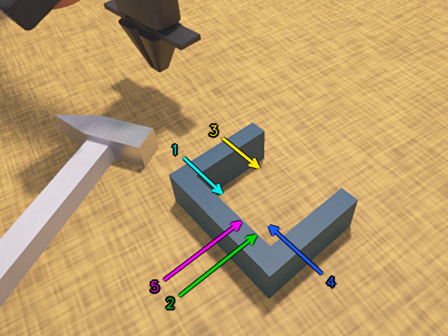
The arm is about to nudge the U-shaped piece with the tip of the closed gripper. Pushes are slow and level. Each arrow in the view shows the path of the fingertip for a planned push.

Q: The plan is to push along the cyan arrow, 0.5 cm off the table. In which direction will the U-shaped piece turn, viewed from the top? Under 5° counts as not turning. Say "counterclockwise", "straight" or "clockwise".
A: straight
